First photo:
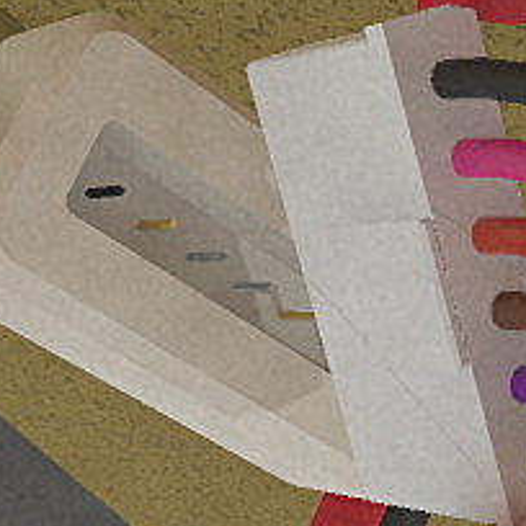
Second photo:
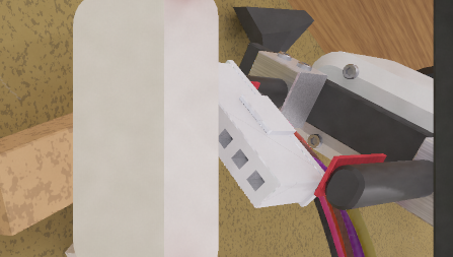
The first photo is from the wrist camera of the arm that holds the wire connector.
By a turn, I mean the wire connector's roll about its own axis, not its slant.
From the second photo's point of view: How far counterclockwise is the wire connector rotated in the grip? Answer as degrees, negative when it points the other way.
-18
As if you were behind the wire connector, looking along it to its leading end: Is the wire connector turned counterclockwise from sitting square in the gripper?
Yes
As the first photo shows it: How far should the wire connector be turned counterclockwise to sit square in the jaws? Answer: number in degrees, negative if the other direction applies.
-18
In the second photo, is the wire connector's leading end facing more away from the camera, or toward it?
Toward
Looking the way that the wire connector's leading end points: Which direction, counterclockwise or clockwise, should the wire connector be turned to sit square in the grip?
Clockwise
